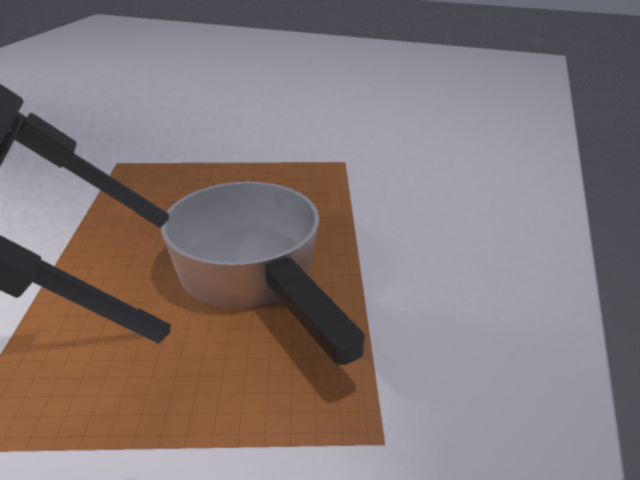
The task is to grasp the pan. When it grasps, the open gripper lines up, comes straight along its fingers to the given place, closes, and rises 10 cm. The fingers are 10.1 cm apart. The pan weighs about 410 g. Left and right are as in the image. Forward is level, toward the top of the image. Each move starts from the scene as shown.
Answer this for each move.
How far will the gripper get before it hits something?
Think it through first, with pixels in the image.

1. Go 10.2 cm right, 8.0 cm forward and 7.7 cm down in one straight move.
Path of the gripper's tip: (165, 270) to (339, 289)
Height above the table: 9.5 cm to 1.8 cm
After 10.9 cm, a finger hits the pan at (320, 330).
Answer: About 10.9 cm

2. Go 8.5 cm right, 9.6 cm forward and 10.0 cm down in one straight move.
Path of the gripper's tip: (165, 270) to (317, 298)
Height above the table: 9.5 cm to -0.5 cm
After 14.3 cm, a finger hits the pan at (288, 261).
Answer: About 14.3 cm
